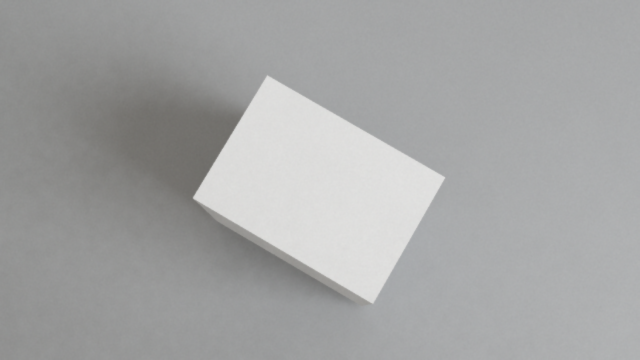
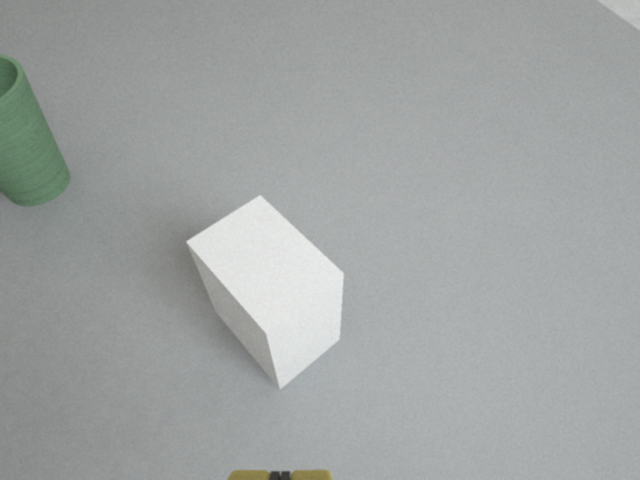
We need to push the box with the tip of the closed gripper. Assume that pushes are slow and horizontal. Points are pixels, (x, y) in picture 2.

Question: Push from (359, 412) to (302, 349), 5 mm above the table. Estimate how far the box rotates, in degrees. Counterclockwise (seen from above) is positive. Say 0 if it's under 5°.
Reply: 0
